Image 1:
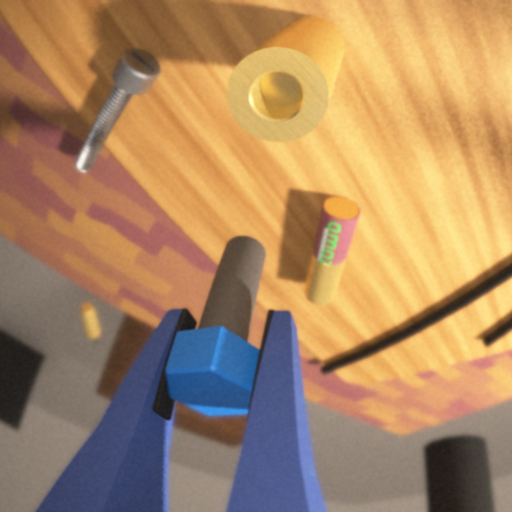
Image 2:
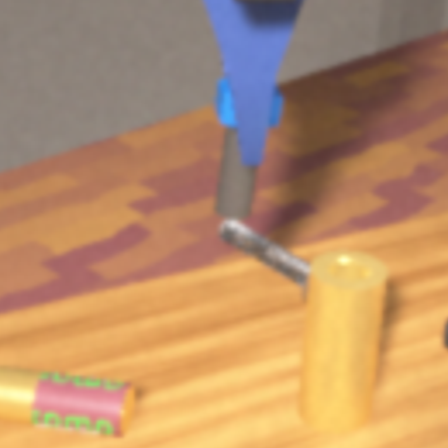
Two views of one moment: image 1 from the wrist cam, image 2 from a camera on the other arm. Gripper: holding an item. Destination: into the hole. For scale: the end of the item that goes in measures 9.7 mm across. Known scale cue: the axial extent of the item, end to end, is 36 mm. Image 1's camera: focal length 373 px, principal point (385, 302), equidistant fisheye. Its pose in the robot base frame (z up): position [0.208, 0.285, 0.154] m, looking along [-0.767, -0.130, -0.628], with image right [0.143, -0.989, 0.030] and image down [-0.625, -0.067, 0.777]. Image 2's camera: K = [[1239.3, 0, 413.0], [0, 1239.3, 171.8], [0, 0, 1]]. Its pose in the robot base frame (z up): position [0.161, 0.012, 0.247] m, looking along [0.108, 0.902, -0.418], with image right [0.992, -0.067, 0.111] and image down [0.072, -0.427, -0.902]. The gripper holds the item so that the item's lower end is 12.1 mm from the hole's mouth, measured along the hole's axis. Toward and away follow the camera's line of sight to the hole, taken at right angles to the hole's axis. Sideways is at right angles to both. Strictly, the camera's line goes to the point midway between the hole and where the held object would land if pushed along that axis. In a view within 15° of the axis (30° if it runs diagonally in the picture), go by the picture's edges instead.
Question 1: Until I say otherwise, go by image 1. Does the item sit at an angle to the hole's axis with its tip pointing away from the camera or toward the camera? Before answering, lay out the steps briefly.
If it were straight, the item would be seen about 46° from end-on
It's seen about 41° from end-on
Its tail end leans 46 - 41 = 5° toward the camera, so its tip points away from the camera
=> Away
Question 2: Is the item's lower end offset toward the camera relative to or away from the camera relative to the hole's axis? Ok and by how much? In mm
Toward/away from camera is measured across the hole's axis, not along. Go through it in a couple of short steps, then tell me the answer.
Image 1: tip at (245, 252), hole at (276, 96)
Image 2: tip at (232, 210), hole at (348, 269)
Let g be the gap along the axis, d the offset away from image 1's camera, and s the offset to the right in image 1
s ≈ 7.2 mm
In image 1 it looks 32.8 mm out along the axis: 0.39 g + 0.91 d - 0.11 s = 32.8
In image 2 it looks 12.4 mm out along the axis: 0.87 g + 0.17 d - 0.46 s = 12.4
Solving: g = 11.8 mm, d = 31.8 mm
=> Away, 31.8 mm
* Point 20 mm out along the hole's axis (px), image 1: (249, 141)
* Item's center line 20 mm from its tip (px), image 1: (226, 320)
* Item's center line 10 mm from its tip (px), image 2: (237, 177)
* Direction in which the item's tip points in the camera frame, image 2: [-0.19, 0.88, 0.44]
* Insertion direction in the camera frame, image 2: [-0.11, 0.90, 0.42]
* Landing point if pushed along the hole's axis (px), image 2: (230, 250)
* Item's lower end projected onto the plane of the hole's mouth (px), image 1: (256, 219)
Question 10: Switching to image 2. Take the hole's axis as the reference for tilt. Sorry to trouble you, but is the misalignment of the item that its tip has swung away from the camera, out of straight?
Yes
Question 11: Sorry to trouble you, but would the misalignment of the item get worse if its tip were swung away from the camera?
Yes
